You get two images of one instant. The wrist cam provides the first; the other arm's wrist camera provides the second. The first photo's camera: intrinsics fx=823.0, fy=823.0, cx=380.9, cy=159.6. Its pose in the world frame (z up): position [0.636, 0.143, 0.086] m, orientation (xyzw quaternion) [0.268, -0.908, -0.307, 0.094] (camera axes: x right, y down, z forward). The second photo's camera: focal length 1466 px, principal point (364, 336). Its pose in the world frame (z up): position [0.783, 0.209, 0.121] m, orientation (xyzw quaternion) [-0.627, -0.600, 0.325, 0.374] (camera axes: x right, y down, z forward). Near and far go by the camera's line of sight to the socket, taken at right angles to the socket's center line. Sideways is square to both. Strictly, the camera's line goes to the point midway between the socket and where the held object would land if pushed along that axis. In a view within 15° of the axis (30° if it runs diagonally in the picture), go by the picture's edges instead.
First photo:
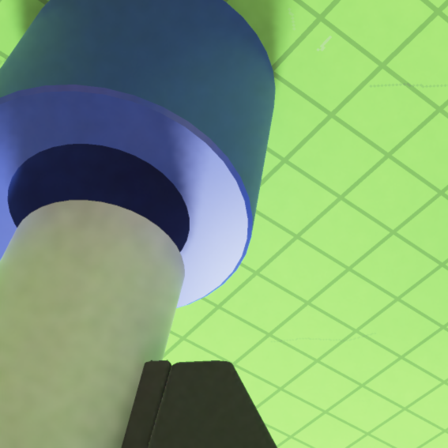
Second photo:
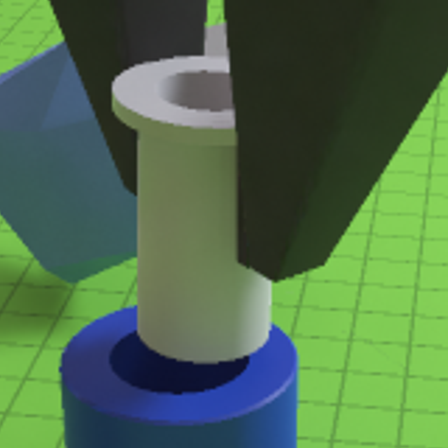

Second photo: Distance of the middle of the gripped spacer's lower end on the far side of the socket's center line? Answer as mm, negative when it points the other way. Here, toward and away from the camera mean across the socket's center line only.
1.8
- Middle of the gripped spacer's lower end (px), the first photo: (99, 262)
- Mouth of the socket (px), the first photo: (99, 215)
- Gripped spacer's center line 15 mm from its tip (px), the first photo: (48, 398)
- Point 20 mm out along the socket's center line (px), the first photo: (29, 390)
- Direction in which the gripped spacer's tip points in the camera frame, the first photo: [0.02, -0.64, 0.77]
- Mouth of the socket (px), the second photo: (179, 356)
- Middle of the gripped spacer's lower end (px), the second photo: (203, 328)
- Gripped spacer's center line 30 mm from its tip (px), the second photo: (210, 95)
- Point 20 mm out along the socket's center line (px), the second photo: (176, 207)
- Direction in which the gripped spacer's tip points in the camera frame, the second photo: [-0.08, 0.86, 0.50]
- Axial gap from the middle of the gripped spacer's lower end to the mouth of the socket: 2.9 mm
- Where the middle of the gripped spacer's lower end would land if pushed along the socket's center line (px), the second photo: (203, 348)
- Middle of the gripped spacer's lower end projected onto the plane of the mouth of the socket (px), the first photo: (107, 241)
